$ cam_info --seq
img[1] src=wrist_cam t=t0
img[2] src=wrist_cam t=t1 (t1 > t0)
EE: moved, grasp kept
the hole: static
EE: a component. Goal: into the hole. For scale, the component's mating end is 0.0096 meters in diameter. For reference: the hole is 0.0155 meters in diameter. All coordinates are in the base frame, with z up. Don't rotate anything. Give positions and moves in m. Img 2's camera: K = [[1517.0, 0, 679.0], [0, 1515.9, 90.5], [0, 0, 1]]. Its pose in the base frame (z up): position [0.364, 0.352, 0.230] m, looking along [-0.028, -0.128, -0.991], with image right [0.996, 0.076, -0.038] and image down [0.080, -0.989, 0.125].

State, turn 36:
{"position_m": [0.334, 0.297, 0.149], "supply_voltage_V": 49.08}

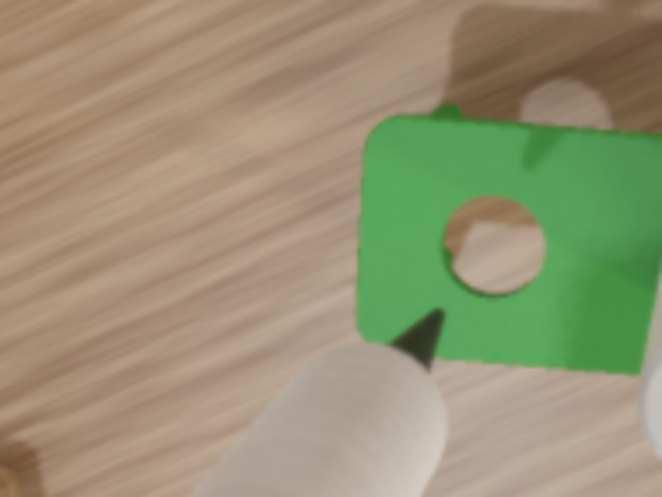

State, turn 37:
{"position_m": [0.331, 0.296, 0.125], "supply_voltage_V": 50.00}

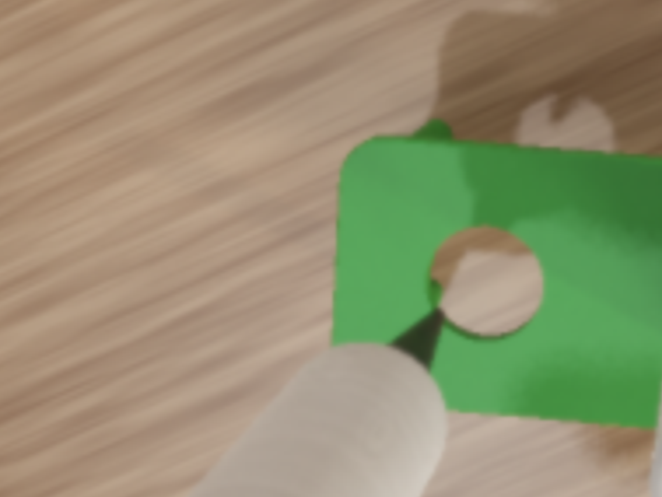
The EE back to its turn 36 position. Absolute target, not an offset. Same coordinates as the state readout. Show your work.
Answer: Now at [0.331, 0.296, 0.125]
Move by [0.003, 0.001, 0.024]
x: 0.331 + 0.003 = 0.334
y: 0.296 + 0.001 = 0.297
z: 0.125 + 0.024 = 0.149
Final answer: [0.334, 0.297, 0.149]
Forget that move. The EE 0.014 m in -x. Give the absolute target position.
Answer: [0.317, 0.296, 0.125]
